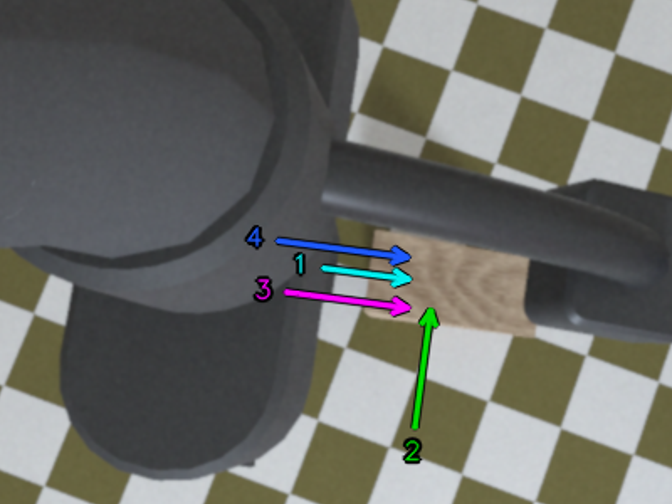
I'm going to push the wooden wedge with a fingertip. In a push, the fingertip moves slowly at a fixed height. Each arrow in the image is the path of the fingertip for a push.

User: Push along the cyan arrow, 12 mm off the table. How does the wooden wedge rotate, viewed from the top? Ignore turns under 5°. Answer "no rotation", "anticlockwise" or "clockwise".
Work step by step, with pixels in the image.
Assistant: The push goes from [323, 268] to [408, 279].
In the image, it goes mostly right.
The center of mass is at [435, 283].
The push's line passes through the center of mass.
Pushing right, through the center of mass, slides it with almost no turn.
Answer: no rotation
